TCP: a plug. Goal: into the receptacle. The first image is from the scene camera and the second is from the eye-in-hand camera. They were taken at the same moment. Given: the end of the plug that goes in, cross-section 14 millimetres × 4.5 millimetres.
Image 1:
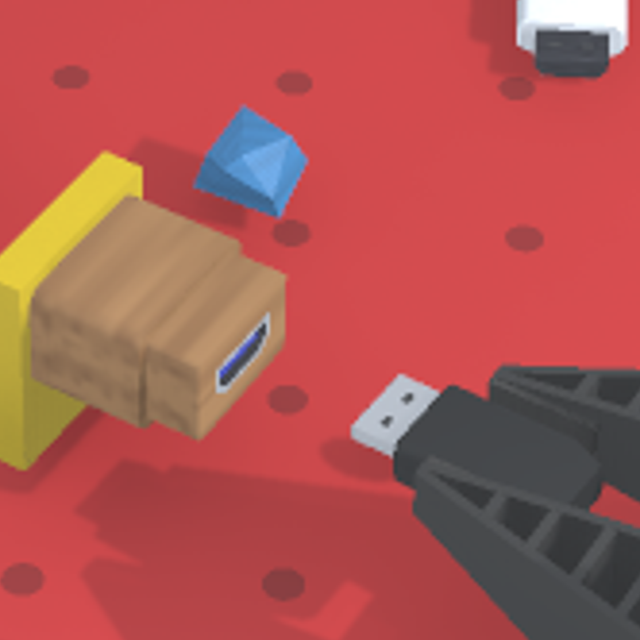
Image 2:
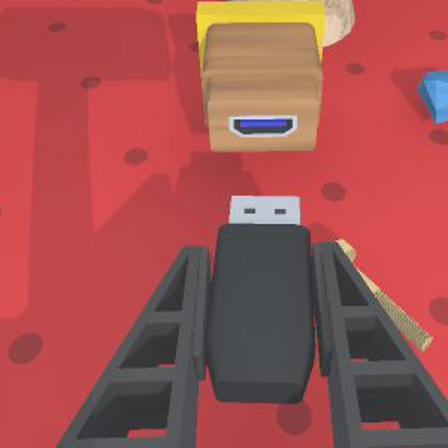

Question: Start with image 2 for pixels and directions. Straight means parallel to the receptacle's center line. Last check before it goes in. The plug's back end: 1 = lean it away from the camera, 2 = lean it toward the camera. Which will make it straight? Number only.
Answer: 1
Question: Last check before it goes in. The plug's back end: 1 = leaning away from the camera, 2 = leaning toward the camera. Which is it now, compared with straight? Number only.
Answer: 2
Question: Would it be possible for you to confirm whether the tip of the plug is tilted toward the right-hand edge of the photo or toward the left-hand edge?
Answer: It is tilted toward the right-hand edge.
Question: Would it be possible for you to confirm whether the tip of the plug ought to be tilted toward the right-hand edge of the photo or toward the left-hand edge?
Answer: It ought to be tilted toward the left-hand edge.
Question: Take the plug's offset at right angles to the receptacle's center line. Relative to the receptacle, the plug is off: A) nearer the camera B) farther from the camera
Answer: A
